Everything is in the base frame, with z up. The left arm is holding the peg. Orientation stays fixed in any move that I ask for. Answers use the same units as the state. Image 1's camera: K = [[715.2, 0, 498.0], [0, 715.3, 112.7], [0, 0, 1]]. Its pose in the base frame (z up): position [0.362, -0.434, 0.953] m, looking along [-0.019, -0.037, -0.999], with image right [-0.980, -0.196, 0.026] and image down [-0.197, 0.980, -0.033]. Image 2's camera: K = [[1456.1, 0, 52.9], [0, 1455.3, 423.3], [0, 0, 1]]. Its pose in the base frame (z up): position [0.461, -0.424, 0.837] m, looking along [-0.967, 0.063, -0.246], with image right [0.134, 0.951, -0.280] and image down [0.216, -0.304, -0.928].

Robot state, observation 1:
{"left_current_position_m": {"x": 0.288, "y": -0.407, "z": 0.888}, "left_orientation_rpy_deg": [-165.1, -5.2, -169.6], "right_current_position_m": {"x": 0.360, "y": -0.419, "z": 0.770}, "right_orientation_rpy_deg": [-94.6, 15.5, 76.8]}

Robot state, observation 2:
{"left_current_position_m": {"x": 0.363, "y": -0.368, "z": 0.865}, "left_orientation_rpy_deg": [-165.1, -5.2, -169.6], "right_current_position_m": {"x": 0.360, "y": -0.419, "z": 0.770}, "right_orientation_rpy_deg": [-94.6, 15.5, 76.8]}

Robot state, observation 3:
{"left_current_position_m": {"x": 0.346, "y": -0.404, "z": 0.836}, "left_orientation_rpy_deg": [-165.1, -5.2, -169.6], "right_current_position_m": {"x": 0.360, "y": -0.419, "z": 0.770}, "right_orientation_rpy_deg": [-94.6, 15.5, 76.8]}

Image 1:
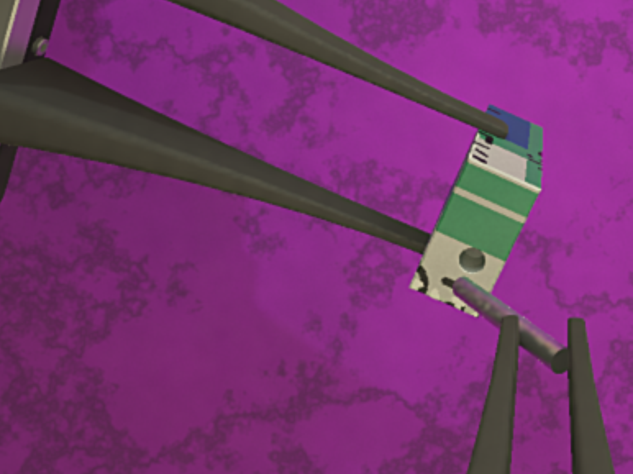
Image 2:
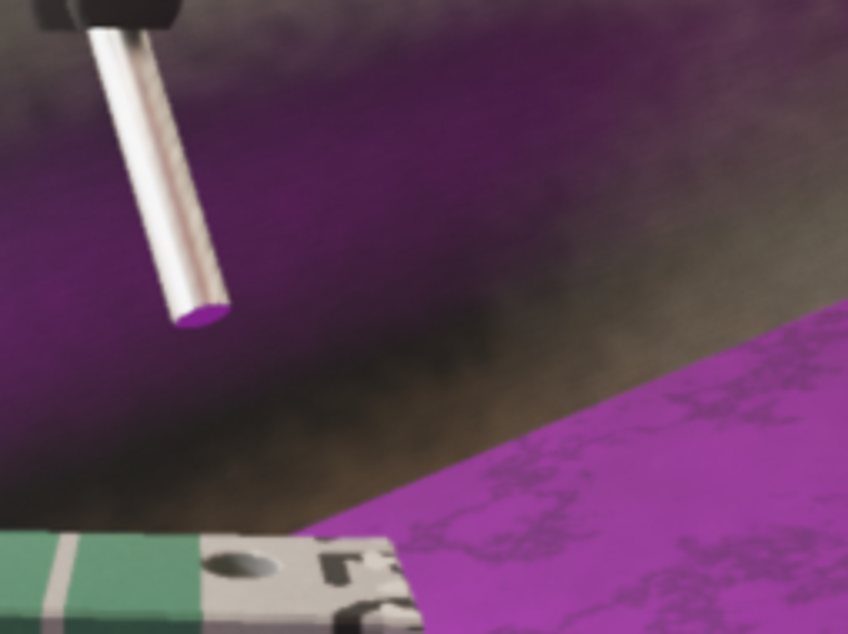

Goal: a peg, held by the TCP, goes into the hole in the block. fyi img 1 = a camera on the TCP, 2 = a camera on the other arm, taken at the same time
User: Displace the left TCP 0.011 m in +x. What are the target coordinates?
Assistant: {"x": 0.357, "y": -0.404, "z": 0.836}
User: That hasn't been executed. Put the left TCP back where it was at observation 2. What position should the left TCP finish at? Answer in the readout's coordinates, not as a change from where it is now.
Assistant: {"x": 0.363, "y": -0.368, "z": 0.865}
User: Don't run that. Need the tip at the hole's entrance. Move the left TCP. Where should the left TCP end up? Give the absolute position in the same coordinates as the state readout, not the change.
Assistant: {"x": 0.345, "y": -0.406, "z": 0.817}
